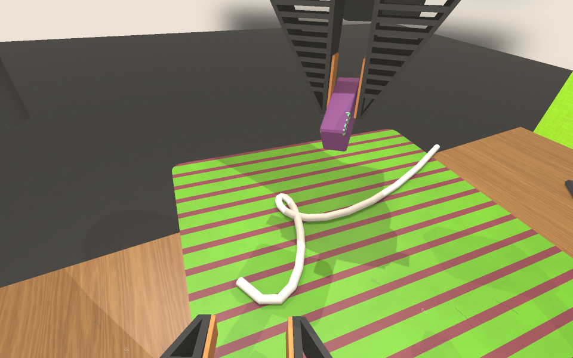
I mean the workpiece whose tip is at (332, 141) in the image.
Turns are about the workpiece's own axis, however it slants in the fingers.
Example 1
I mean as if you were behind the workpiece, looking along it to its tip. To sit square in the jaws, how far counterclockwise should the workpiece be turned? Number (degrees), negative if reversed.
6
